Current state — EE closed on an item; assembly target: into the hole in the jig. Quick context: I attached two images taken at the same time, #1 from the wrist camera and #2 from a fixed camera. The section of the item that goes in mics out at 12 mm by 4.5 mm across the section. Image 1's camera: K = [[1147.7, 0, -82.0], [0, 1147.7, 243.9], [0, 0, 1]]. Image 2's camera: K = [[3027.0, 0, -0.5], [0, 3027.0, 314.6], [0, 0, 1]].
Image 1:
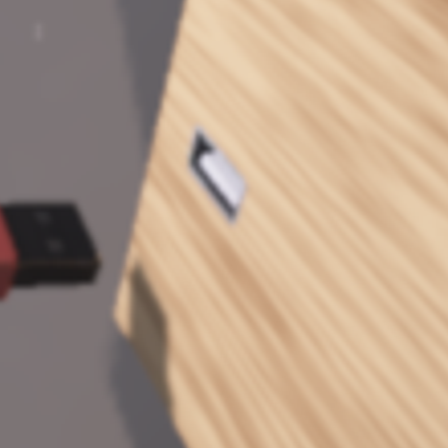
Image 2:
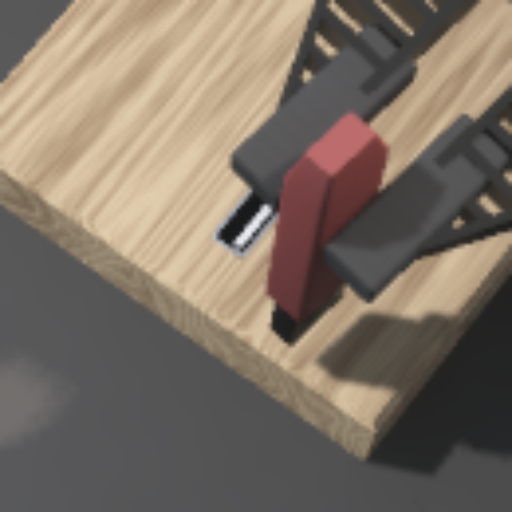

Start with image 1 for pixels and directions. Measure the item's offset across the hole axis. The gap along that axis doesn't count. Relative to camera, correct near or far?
Near
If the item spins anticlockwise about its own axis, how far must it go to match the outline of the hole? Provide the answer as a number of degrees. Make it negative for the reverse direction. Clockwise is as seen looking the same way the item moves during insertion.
7
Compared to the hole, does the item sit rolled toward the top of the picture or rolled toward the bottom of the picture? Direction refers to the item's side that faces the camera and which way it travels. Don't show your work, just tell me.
down
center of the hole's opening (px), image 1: x=215, y=174
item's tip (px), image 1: x=85, y=242
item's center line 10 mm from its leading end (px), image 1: x=13, y=244
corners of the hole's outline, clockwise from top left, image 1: x=197, y=128, x=244, y=185, x=233, y=222, x=188, y=164
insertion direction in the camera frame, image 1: [0.97, -0.07, 0.22]
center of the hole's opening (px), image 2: x=252, y=217
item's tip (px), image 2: x=306, y=312
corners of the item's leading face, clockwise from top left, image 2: x=268, y=328, x=322, y=277, x=344, y=296, x=290, y=347
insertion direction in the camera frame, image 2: [-0.03, 0.40, 0.92]
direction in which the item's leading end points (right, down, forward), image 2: [0.01, 0.42, 0.91]
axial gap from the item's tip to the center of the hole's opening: 8.9 mm
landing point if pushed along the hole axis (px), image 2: x=299, y=335
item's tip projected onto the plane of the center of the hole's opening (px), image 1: x=148, y=237
